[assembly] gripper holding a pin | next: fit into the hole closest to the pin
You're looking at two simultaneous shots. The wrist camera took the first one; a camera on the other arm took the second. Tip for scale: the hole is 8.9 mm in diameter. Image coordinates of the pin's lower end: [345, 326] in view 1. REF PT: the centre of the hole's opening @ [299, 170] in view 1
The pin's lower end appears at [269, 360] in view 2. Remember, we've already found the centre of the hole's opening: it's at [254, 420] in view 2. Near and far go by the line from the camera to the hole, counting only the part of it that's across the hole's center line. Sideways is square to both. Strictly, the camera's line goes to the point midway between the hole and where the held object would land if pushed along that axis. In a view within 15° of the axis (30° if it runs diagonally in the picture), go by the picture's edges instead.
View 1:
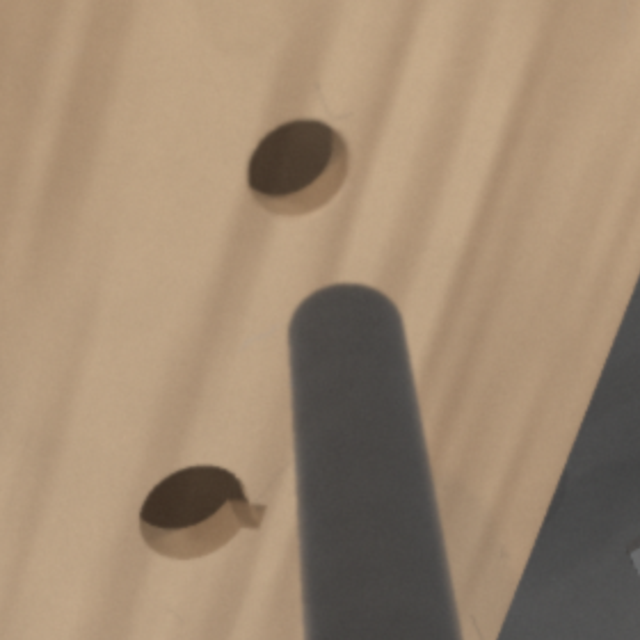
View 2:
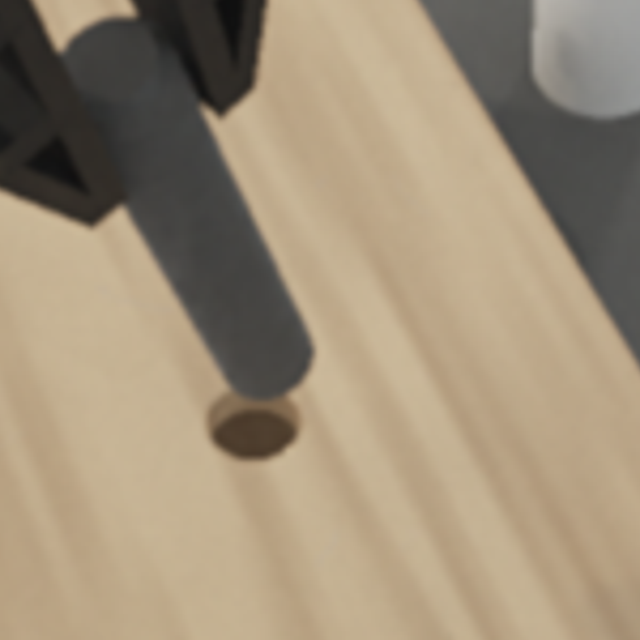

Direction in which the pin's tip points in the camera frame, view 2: [0.25, 0.39, 0.89]
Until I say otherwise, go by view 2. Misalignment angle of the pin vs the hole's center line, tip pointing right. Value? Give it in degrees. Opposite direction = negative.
12
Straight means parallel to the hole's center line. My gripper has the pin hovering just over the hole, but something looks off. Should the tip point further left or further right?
Further left.
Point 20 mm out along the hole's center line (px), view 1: [386, 286]
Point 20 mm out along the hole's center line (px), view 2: [248, 289]
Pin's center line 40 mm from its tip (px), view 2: [140, 119]
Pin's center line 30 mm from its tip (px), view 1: [379, 616]
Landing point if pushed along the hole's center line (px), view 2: [272, 465]
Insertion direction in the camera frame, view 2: [0.03, 0.56, 0.83]
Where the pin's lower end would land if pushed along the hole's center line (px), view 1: [279, 227]
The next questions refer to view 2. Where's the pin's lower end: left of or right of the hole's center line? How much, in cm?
Right, 0.15 cm
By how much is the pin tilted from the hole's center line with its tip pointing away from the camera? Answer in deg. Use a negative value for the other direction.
10
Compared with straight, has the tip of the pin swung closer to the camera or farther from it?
farther
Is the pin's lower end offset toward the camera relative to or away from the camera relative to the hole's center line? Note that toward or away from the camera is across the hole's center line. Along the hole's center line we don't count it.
Toward
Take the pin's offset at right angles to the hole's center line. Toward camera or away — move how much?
5.1 mm away from the camera.
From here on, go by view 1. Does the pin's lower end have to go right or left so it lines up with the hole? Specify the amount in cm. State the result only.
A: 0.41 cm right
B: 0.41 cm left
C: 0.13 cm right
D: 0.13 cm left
A
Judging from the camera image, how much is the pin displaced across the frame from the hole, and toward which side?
4.1 mm toward the left
